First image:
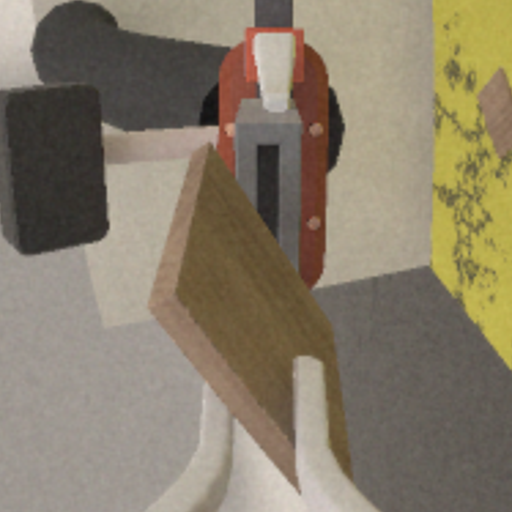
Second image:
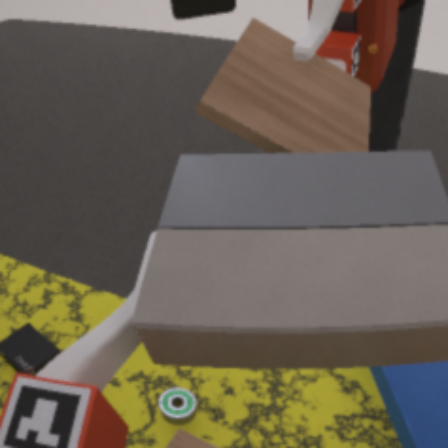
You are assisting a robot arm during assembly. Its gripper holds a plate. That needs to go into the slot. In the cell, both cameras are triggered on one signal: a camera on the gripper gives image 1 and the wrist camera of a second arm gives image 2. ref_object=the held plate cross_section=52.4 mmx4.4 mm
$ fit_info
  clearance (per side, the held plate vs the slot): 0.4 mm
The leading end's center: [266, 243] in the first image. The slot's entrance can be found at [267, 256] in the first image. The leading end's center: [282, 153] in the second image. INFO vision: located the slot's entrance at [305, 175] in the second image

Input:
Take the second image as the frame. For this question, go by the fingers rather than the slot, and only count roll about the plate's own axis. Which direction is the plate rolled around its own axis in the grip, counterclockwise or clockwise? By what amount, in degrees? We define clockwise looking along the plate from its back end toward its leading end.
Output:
counterclockwise, 31 degrees
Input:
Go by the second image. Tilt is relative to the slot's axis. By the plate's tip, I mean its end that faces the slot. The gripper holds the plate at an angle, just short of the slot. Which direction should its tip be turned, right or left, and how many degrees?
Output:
Right, 8 degrees
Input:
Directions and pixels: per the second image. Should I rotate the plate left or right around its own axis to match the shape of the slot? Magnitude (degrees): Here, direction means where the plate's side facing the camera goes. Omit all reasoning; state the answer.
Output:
left, 31 degrees
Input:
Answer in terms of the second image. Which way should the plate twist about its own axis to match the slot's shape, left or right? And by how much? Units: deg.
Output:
left, 31 degrees
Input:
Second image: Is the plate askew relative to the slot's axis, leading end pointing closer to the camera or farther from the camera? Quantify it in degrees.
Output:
0 degrees
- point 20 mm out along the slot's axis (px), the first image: [268, 288]
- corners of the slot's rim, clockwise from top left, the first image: [256, 144], [279, 144], [277, 357], [257, 357]
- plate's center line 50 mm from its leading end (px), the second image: [306, 70]
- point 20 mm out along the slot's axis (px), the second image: [305, 131]
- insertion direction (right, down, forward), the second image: [0.01, 0.59, -0.81]
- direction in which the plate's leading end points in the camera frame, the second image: [-0.13, 0.58, -0.80]
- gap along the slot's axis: 9.1 mm
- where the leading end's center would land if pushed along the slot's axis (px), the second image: [281, 175]
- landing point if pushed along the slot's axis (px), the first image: [266, 231]
